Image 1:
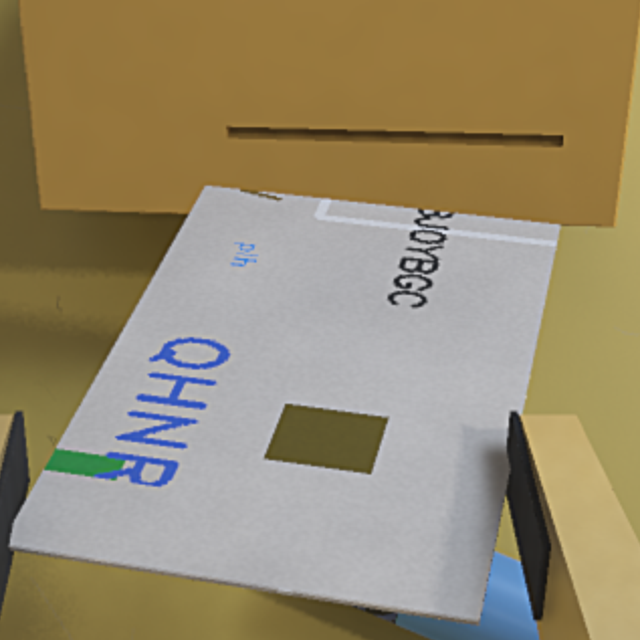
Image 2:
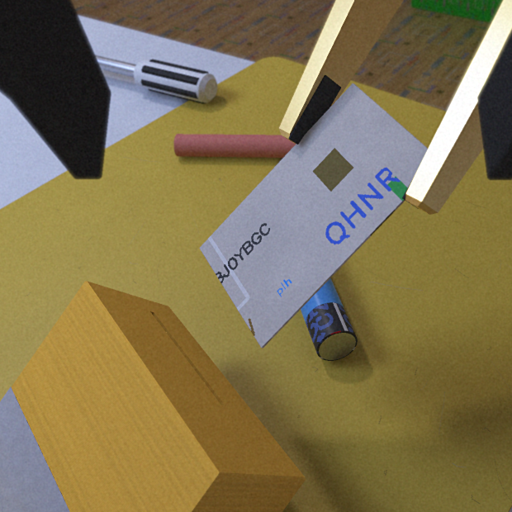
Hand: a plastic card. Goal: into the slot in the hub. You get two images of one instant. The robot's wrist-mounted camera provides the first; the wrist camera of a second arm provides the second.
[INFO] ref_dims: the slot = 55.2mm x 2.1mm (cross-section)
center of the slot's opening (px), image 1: [393, 136]
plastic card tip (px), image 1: [379, 206]
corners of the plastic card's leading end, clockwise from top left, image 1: [214, 185], [550, 223], [550, 228], [214, 191]
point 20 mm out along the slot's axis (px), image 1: [388, 190]
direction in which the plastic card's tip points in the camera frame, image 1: [0.24, -0.61, 0.76]
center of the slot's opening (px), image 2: [185, 355]
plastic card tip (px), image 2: [228, 294]
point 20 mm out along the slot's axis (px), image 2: [216, 310]
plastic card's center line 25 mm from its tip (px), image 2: [275, 245]
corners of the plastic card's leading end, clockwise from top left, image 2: [200, 250], [202, 251], [260, 345], [259, 345]
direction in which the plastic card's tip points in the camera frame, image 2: [-0.69, 0.72, 0.10]
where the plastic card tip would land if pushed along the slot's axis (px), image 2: [184, 356]
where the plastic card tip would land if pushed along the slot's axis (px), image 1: [386, 131]
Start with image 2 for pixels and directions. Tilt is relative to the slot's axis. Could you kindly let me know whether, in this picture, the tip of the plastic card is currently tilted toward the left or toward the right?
The tip is tilted toward the left.
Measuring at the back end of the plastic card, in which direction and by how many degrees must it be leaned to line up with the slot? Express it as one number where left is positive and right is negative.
+8°
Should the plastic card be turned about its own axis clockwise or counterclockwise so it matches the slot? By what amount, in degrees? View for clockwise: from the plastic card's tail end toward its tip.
counterclockwise, 1°
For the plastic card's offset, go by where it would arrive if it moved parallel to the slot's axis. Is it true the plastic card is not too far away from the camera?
Yes
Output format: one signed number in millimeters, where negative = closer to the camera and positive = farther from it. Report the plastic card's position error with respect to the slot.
-1.4
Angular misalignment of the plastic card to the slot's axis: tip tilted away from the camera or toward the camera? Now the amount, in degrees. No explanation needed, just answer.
away, 4°
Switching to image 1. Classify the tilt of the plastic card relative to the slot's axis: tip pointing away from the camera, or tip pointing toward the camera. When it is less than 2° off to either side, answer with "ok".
toward
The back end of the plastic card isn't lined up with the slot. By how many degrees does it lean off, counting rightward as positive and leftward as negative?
-8°
